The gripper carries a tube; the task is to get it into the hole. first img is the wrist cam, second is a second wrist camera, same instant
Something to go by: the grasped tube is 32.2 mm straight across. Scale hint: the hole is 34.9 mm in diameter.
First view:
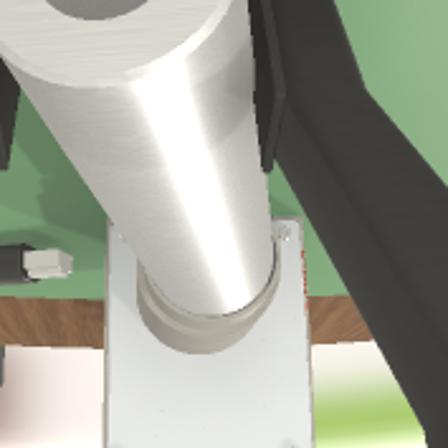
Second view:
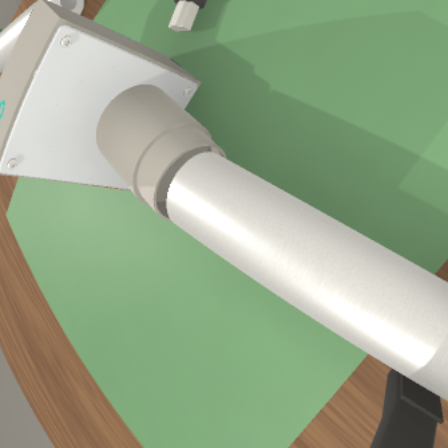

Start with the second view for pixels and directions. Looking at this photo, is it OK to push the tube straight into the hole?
Not yet. Swing the tube's rear end 9° toward the bottom of the picture and 3° away from the viewer, pivoting on its leading end. Shift the tube 0.0021 m away from the viewer. Then guide it straight in.
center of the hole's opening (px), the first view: (212, 254)
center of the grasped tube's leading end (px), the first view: (212, 256)
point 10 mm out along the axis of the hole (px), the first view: (215, 245)
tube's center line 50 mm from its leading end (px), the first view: (190, 197)
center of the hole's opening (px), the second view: (191, 183)
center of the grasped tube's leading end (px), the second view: (197, 190)
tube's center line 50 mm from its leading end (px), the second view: (292, 249)
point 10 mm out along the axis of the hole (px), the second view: (205, 197)
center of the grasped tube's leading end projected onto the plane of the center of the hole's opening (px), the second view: (189, 181)
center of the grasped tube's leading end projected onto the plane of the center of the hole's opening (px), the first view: (210, 262)
